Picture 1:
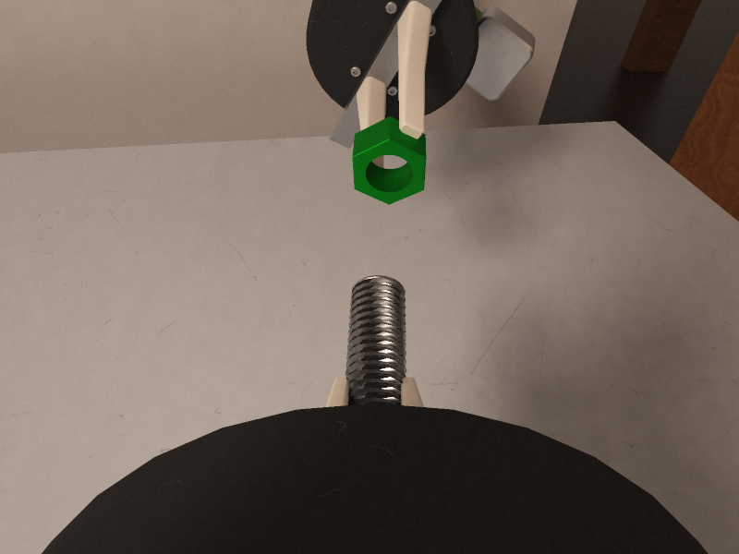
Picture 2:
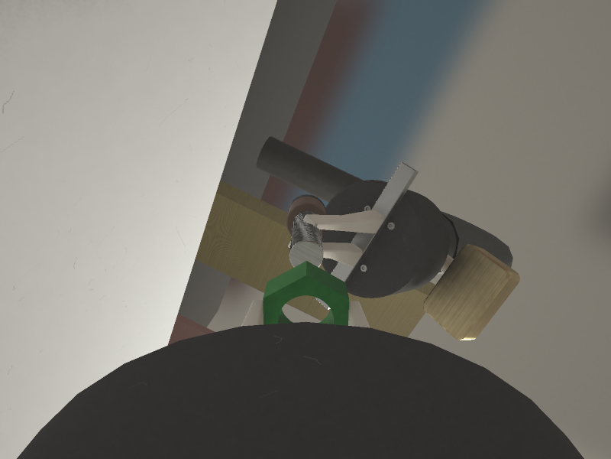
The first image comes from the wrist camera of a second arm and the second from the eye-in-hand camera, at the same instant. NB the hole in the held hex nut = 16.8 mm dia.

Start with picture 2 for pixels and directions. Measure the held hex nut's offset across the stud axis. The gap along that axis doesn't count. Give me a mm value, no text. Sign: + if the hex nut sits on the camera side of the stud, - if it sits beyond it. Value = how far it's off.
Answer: 3

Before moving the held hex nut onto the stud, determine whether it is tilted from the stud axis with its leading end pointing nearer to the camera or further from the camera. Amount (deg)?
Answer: 1 degree further

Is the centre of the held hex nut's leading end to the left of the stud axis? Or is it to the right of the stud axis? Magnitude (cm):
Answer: 0.0 cm
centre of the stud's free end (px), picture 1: (378, 291)
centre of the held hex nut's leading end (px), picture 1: (389, 174)
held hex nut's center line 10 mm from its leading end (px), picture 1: (389, 156)
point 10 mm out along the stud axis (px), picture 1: (379, 265)
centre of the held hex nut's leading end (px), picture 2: (306, 302)
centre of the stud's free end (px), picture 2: (306, 256)
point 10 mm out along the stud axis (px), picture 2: (306, 264)
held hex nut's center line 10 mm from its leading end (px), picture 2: (306, 316)
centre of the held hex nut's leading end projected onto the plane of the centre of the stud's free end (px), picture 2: (306, 250)
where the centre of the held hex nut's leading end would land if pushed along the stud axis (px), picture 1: (387, 293)
